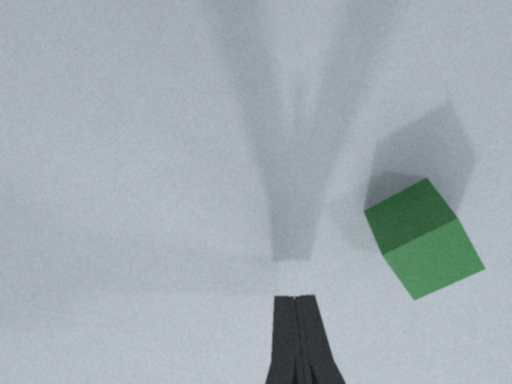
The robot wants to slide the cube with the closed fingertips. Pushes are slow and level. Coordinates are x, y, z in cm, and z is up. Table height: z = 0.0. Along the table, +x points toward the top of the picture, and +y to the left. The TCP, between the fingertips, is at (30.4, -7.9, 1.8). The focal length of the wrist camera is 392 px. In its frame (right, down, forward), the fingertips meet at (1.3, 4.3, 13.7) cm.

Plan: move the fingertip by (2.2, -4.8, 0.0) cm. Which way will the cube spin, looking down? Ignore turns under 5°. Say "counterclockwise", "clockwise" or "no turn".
counterclockwise
